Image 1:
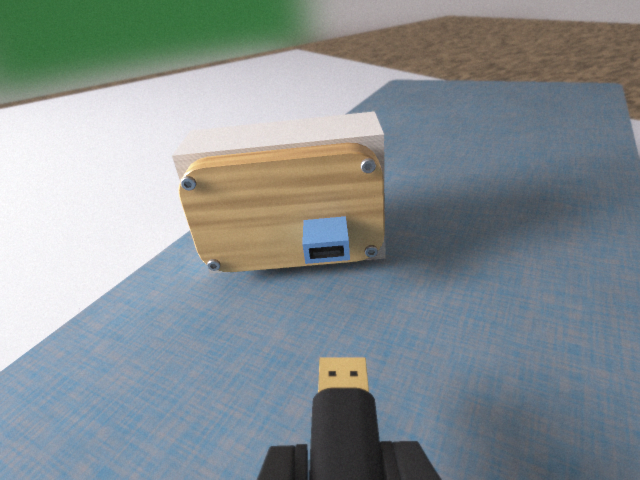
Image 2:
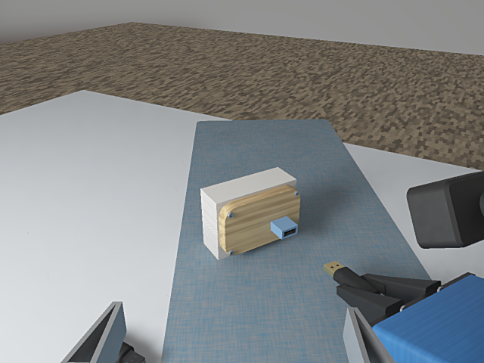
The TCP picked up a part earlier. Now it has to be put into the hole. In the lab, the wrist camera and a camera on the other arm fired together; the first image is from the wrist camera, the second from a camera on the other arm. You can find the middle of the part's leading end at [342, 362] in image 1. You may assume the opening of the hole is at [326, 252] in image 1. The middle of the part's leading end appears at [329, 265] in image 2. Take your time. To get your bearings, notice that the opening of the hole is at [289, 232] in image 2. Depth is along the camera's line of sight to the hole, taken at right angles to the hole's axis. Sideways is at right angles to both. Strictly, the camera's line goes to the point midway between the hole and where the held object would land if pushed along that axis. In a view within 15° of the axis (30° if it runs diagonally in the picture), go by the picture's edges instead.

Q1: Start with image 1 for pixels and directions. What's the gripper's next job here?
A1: Swing the part's rear end 5° farther from the camera, pivoting on its leading end. Turn it 4° counterclockwise, as seen from its rear end. Shift the part 2.9 mm left and 2.8 mm closer to the camera. Then guide it straight in.
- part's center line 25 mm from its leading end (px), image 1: [345, 453]
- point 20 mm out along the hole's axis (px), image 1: [328, 289]
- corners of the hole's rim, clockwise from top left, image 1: [308, 248], [343, 245], [344, 256], [310, 259]
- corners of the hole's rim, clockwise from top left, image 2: [283, 232], [295, 227], [295, 232], [283, 237]
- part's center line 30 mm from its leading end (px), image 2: [358, 286]
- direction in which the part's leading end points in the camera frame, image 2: [-0.50, -0.35, 0.79]
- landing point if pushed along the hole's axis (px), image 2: [292, 234]
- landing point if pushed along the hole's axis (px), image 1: [335, 258]
